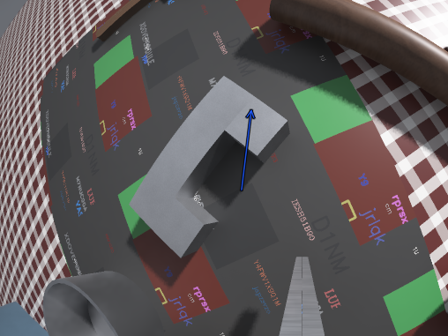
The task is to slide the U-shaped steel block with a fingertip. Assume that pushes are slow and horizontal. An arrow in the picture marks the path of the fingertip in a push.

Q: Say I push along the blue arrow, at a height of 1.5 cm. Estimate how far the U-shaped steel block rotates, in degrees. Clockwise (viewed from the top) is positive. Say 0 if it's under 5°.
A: -24
